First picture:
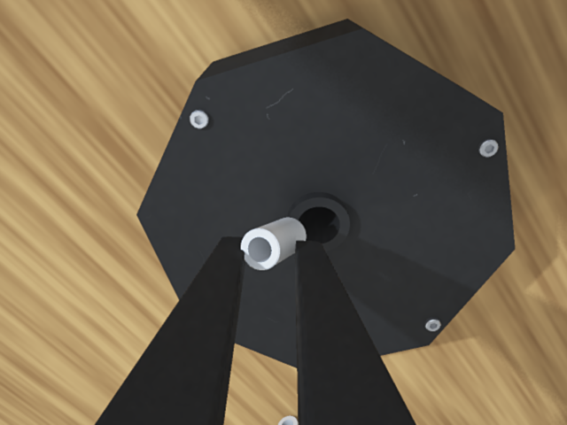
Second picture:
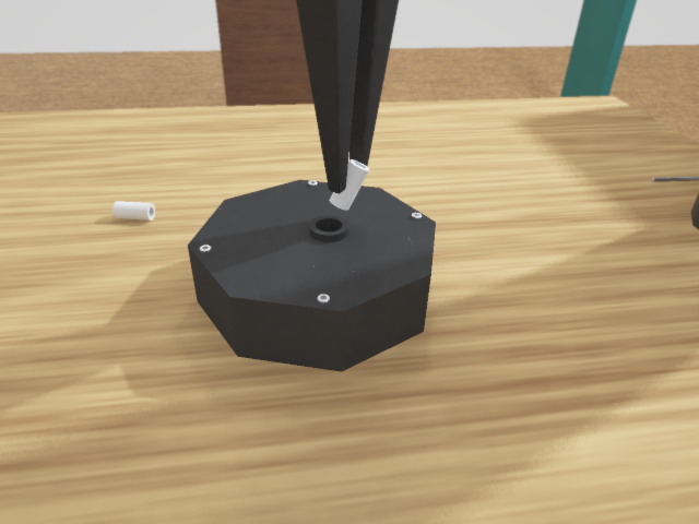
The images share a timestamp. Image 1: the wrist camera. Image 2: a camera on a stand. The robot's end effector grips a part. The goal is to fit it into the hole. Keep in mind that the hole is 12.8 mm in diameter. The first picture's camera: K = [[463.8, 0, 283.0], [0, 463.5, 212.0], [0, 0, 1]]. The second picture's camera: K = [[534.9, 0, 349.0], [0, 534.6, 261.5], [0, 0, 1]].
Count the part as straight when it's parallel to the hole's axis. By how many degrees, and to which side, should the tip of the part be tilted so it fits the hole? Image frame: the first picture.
18° to the left
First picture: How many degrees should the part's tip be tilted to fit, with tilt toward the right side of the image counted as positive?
-18°
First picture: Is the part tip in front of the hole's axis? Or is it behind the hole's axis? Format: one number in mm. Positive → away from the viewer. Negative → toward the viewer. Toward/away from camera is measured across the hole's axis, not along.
-1
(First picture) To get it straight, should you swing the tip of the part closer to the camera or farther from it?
closer
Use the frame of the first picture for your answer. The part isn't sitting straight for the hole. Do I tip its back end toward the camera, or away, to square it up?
Away
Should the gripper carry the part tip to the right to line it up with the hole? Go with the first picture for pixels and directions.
Yes
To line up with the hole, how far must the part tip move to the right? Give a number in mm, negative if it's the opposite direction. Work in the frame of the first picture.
+9
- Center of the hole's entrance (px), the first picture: (318, 225)
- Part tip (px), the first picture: (288, 235)
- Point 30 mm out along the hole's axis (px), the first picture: (326, 284)
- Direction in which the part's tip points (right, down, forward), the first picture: [0.34, -0.12, 0.93]
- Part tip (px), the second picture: (339, 204)
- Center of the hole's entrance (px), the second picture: (328, 225)
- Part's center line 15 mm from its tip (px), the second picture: (353, 177)
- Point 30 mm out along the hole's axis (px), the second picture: (328, 166)
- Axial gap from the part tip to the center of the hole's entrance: 7 mm
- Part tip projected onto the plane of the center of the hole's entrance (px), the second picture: (338, 217)
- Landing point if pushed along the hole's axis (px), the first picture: (288, 223)
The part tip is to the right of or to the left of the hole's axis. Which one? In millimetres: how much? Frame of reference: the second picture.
Right, 5 mm
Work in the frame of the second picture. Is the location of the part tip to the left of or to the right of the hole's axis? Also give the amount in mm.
Right, 5 mm
